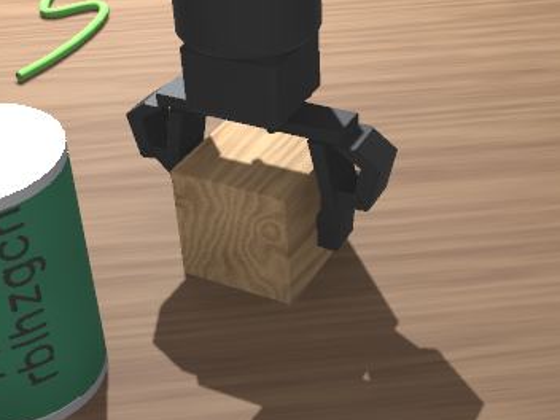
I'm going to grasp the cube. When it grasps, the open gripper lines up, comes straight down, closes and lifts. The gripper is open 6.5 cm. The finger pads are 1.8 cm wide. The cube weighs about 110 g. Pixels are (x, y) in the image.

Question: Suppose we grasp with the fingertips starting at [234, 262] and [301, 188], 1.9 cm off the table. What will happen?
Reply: It's held firmly, and lifts cleanly.
